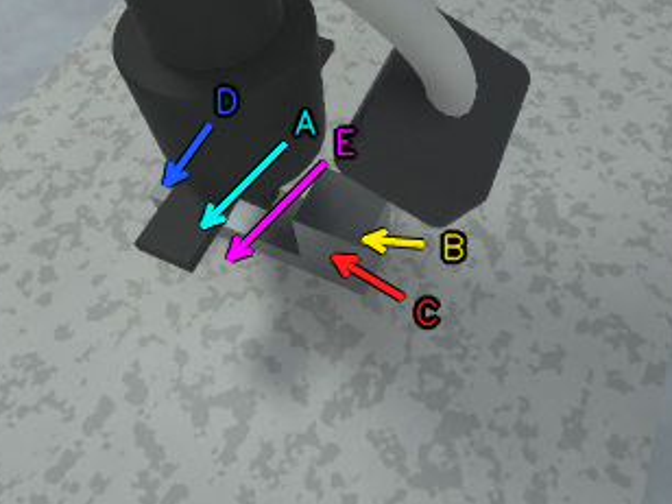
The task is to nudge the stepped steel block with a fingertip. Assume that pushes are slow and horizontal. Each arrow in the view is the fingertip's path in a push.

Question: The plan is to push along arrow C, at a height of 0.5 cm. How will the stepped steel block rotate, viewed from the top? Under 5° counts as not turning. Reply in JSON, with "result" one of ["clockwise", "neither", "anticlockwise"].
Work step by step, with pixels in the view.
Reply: The push goes from (401, 296) to (336, 258).
In the view, it goes mostly left.
The center of mass is at (295, 222). Projected to the push's height, it's at (298, 234).
The push's line passes through the center of mass.
Pushing left, through the center of mass, slides it with almost no turn.
Answer: {"result": "neither"}
